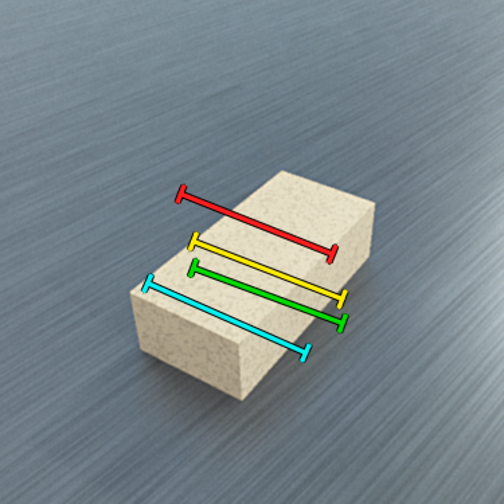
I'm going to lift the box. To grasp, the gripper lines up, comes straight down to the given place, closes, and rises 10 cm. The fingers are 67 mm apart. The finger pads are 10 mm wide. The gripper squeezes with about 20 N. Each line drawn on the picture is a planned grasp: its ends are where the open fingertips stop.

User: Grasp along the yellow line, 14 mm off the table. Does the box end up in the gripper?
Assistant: Yes
